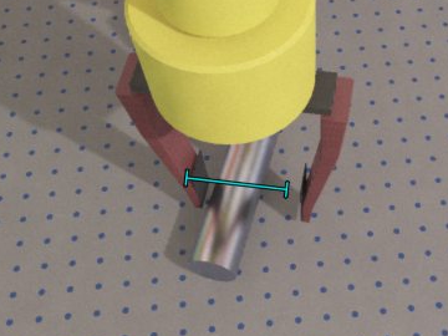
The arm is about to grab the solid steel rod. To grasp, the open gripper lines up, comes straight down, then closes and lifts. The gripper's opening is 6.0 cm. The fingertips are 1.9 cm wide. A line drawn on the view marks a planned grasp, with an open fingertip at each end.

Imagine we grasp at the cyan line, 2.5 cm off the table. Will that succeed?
No.
